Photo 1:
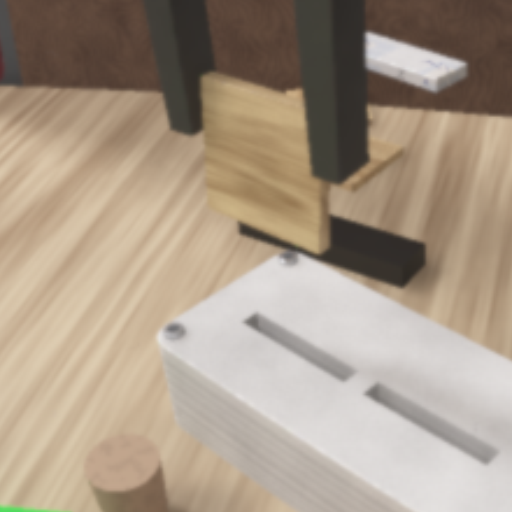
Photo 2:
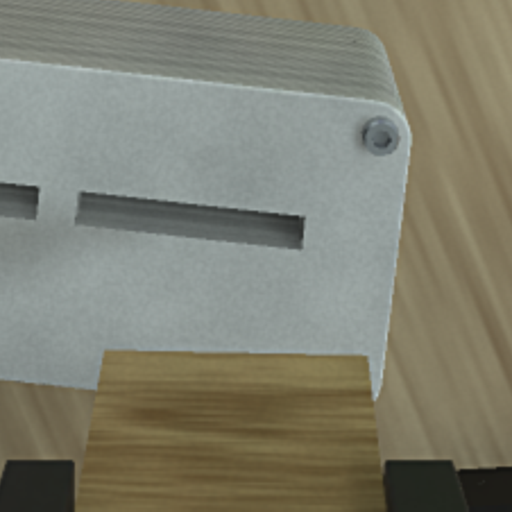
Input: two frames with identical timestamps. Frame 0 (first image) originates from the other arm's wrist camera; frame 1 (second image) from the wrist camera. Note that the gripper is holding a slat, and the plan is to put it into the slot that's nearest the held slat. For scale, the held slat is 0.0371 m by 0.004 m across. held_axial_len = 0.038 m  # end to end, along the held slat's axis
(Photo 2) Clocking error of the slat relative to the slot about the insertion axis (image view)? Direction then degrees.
CCW 6 deg
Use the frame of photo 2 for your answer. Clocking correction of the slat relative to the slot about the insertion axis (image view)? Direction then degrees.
CW 6 deg
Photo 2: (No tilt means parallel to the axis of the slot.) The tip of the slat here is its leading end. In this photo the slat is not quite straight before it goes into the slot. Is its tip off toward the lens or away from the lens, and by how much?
Toward the lens, 4°
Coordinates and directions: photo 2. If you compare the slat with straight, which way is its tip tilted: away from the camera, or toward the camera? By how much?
Toward the camera, 4 degrees
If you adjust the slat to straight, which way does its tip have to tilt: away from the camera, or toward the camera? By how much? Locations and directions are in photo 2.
Away from the camera, 4 degrees
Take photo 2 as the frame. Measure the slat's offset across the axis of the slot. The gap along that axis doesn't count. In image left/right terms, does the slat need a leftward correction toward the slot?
Yes
